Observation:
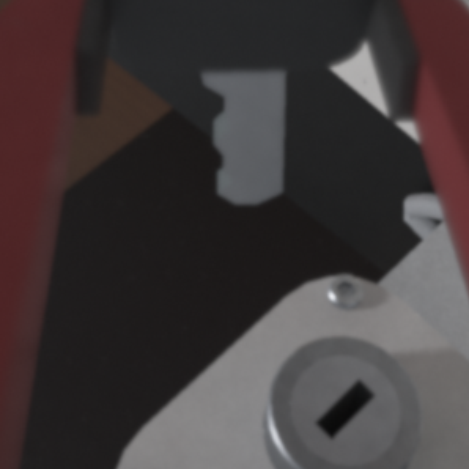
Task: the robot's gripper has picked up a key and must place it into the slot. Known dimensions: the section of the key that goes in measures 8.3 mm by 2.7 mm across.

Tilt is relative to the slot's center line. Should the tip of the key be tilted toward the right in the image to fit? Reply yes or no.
no
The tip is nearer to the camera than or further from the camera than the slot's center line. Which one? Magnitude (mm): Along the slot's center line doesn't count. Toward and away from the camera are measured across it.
10.7 mm further
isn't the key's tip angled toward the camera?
no
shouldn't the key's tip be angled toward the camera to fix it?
yes
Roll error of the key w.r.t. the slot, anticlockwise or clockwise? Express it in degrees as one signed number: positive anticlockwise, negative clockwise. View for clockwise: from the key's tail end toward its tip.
-44
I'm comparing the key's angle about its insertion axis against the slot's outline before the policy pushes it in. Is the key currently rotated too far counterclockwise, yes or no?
No.
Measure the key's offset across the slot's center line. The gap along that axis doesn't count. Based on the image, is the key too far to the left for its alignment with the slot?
Yes
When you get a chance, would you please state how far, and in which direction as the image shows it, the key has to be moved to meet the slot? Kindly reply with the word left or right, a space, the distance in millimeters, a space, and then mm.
right 17.5 mm
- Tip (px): (246, 193)
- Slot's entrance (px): (345, 409)
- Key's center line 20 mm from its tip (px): (243, 109)
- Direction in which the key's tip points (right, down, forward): [0.04, 0.57, 0.82]
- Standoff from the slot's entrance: 29.6 mm
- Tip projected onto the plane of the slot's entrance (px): (233, 300)
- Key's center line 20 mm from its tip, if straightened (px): (257, 97)
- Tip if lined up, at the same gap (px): (379, 313)
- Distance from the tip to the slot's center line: 20.5 mm
